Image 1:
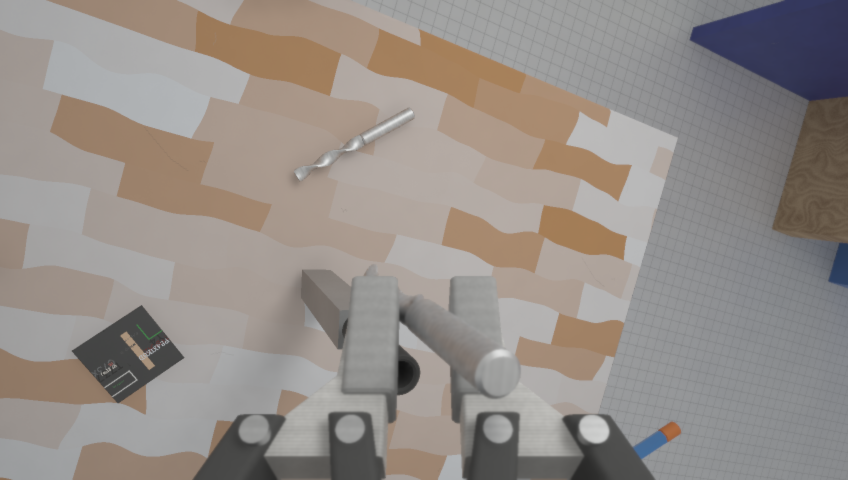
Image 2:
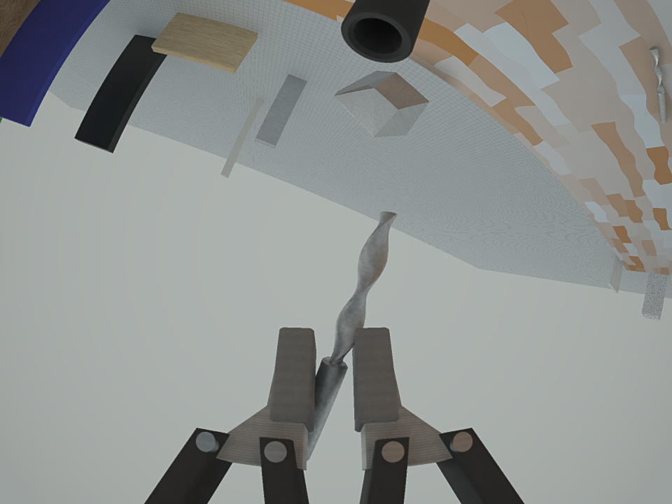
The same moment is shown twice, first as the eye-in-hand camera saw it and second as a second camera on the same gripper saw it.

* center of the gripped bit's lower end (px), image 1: (369, 276)
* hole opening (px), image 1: (400, 375)
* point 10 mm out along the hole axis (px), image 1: (411, 386)
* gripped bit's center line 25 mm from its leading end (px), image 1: (397, 297)
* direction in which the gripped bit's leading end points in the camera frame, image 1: [-0.33, -0.13, 0.93]
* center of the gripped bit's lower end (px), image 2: (388, 213)
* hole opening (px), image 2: (376, 39)
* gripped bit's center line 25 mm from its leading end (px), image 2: (357, 304)
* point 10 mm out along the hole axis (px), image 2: (358, 78)
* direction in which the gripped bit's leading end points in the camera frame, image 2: [0.33, -0.94, 0.06]
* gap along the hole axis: 21 mm
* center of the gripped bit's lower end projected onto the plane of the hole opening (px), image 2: (410, 146)
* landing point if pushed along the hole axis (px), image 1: (351, 264)
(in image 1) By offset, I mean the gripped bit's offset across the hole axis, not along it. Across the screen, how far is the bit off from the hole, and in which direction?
15 mm to the left
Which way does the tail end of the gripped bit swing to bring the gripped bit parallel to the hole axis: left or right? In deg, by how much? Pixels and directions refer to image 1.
1 degree right
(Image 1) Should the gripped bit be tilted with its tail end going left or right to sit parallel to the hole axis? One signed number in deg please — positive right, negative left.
1
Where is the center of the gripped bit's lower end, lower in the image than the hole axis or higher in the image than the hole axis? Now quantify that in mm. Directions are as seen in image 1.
36 mm higher
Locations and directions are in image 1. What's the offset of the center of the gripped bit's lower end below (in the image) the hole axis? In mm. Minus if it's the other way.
-36
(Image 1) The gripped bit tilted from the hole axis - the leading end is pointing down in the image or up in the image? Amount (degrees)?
1 degree up
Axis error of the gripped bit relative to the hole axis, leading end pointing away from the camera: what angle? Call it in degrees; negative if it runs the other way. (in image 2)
1
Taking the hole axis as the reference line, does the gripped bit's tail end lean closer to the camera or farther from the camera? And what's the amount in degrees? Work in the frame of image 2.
1 degree closer
